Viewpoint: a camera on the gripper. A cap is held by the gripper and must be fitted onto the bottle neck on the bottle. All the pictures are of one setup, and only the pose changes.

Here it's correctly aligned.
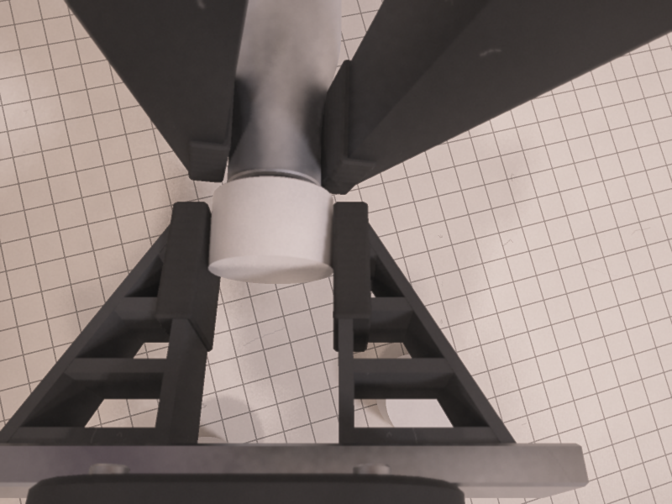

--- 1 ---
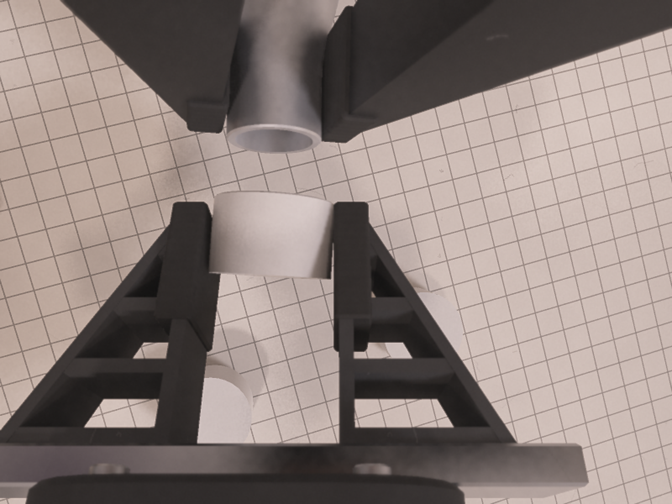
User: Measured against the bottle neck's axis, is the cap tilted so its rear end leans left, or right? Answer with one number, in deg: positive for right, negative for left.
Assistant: -3
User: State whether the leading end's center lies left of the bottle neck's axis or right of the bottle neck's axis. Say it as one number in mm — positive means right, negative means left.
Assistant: 0
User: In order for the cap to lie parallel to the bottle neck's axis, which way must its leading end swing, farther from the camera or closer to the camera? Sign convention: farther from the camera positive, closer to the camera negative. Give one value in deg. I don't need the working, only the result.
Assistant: +2
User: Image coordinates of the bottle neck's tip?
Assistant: (274, 141)
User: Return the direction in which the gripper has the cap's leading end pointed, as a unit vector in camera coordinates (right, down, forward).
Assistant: [0.06, -1.00, 0.07]
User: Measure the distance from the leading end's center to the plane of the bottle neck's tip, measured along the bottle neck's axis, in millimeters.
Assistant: 12 mm

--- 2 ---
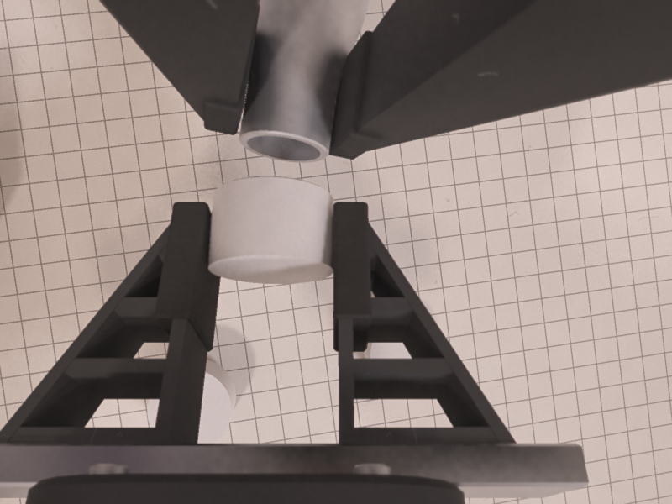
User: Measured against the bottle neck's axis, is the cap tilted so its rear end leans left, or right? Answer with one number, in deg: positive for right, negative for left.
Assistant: +6
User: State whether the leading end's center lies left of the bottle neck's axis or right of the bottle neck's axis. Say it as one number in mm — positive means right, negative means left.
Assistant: -1
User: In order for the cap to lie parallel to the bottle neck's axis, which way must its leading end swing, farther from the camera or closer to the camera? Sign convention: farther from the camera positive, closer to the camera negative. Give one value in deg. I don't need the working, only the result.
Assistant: -9
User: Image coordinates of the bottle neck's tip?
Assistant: (283, 149)
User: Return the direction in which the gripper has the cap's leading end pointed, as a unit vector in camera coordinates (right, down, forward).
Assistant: [0.00, -0.96, 0.26]
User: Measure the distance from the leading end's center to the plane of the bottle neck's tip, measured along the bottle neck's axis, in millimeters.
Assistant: 11 mm

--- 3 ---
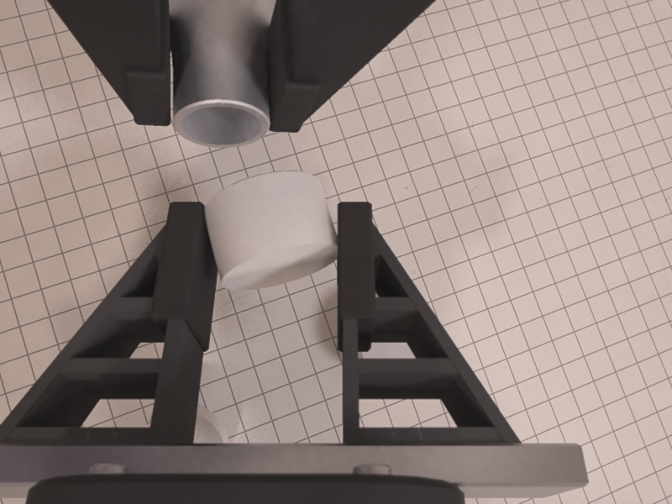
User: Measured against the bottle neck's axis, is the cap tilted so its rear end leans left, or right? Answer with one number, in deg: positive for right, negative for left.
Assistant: +12
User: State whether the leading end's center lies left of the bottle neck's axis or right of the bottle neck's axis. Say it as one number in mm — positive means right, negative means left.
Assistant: +7
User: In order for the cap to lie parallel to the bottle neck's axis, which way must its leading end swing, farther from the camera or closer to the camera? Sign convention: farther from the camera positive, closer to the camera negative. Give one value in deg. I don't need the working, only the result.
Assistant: -3
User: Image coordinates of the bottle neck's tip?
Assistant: (222, 127)
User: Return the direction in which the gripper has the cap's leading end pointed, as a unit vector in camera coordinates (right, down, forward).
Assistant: [-0.29, -0.92, 0.27]
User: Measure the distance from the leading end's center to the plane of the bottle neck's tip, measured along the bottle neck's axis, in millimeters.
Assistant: 14 mm
